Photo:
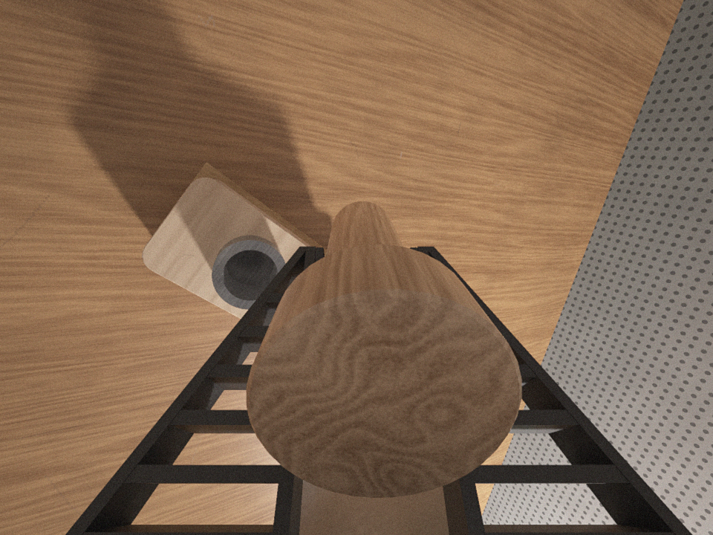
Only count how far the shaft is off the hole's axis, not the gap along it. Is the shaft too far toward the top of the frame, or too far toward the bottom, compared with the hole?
Too far toward the top

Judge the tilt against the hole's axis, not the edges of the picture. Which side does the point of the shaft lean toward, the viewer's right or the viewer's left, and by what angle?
The viewer's right, 18°

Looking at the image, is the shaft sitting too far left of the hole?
No

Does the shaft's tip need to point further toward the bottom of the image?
Yes

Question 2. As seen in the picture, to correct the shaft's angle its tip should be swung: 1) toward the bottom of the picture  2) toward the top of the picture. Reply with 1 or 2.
1

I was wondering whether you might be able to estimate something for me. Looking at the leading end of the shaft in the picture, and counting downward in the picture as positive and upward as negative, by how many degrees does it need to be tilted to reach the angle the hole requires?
+8°
